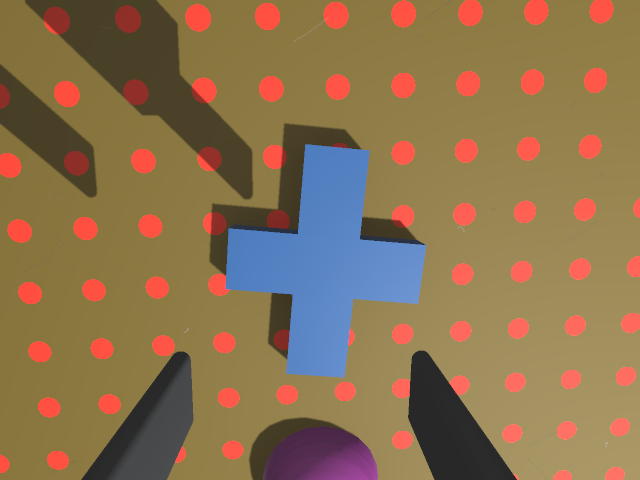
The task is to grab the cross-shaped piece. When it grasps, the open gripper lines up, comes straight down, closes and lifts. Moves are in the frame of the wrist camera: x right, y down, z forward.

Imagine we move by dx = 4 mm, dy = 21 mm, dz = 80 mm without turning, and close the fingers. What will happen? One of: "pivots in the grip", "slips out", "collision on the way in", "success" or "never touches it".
success

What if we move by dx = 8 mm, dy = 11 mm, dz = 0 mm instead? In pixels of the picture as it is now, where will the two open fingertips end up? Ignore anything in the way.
(222, 427) and (436, 424)

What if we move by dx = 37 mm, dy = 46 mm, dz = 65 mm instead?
(323, 432) and (455, 431)
